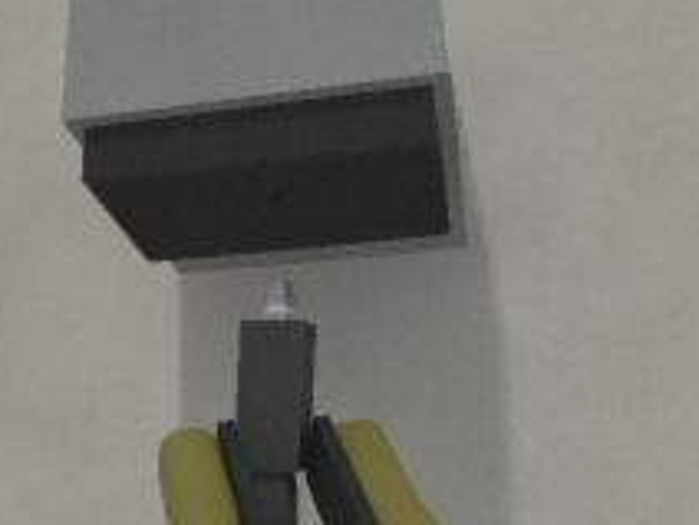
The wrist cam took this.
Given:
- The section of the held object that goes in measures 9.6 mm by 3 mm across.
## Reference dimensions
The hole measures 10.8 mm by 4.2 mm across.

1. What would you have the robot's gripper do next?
Tilt the held object's rear end 3 deg to the right and 15 deg toward the viewer, pivoting on its tip. Move the held object 0.7 mm to the right and 1.8 mm away from the viewer. Then slide it straight in.
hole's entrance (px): (284, 202)
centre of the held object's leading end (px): (281, 281)
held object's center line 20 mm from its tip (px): (274, 424)
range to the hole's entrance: 16.0 cm
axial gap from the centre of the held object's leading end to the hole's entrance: 12.8 mm
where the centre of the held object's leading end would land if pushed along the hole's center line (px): (279, 197)
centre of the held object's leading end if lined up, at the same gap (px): (286, 285)
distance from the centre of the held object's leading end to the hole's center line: 1.9 mm
